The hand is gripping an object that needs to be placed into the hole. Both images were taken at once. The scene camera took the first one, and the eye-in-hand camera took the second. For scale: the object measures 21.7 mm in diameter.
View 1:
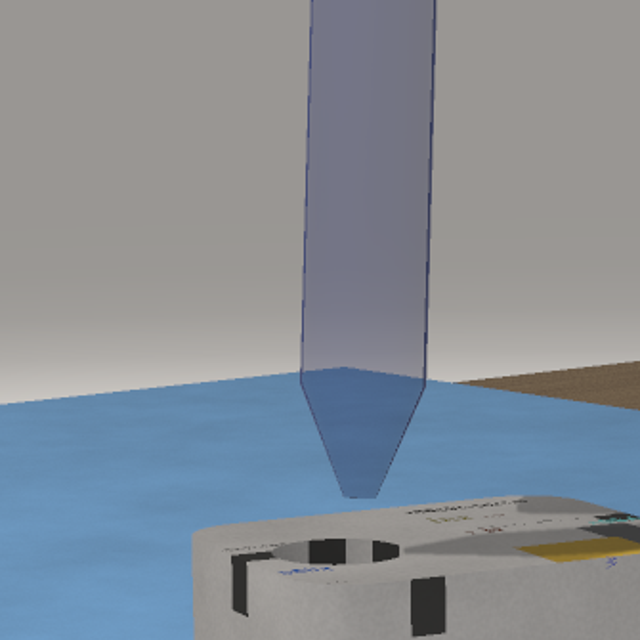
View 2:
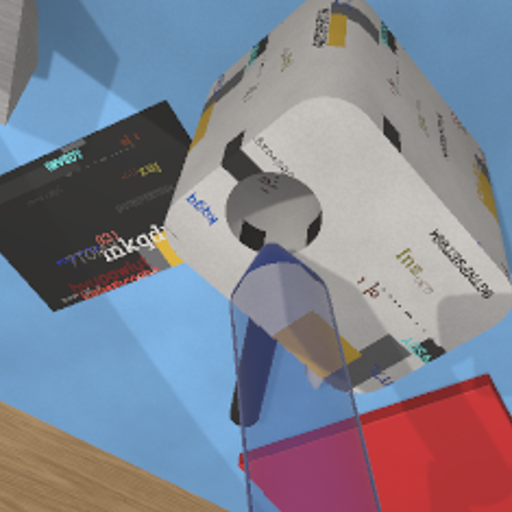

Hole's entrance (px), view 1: (338, 551)
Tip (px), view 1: (359, 498)
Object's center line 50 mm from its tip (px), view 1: (367, 208)
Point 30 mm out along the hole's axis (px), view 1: (336, 379)
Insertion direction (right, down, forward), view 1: [0.02, 0.99, 0.17]
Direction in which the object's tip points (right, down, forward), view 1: [-0.03, 1.00, -0.01]
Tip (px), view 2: (271, 252)
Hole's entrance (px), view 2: (273, 215)
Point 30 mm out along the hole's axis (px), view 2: (261, 293)
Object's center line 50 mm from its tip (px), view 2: (296, 403)
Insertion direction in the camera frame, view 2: [0.03, -0.68, 0.73]
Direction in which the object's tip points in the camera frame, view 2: [-0.16, -0.67, 0.72]
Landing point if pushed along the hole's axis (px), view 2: (275, 229)
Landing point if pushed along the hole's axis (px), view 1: (360, 552)
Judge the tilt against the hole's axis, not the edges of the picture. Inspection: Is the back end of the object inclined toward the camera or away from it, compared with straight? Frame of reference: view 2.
The back end is inclined 2° toward the camera.
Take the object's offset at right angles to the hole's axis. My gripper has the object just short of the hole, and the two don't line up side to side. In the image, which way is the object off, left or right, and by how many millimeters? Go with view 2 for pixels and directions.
Right, 0.8 mm
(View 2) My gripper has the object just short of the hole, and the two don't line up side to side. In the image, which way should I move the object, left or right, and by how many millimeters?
Left, 0.8 mm
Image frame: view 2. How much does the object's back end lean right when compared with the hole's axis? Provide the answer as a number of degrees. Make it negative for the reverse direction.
11
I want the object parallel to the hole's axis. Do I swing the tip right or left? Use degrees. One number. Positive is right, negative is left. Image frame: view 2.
11
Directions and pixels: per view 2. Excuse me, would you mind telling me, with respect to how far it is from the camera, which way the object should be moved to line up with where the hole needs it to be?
Nearer the camera
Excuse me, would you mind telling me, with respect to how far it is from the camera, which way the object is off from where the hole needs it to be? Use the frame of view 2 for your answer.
Too far from the camera
